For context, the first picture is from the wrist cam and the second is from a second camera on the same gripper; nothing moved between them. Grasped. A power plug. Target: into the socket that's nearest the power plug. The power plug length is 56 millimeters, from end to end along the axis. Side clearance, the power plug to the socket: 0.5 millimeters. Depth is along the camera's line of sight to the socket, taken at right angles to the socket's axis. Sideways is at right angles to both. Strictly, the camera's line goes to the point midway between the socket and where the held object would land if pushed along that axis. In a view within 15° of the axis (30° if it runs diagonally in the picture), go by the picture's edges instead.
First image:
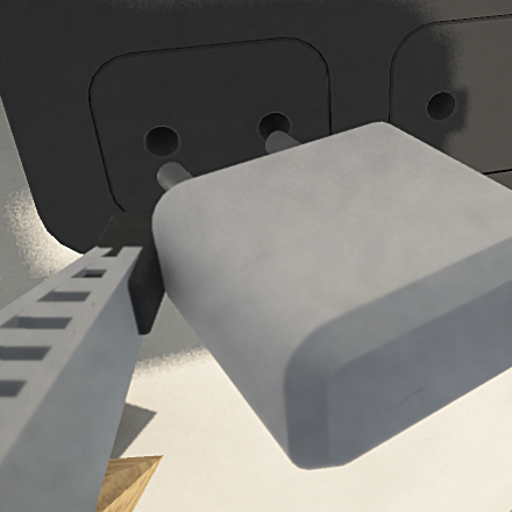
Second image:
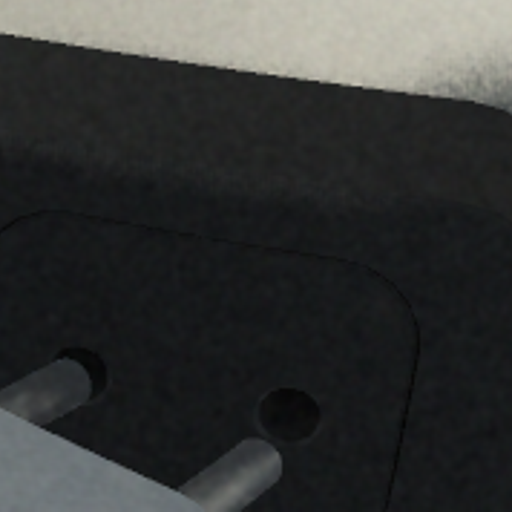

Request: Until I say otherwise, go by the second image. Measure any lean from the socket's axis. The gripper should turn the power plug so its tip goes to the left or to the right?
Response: So the tip goes to the left.
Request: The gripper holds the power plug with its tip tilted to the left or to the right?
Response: The tip is tilted to the right.
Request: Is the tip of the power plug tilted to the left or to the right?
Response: The tip is tilted to the right.
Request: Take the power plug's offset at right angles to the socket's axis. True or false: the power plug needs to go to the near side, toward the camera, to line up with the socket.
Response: False
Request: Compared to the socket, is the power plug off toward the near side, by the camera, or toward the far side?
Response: Toward the near side, 1.0 mm.
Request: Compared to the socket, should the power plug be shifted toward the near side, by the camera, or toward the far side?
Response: Toward the far side, 1.0 mm.
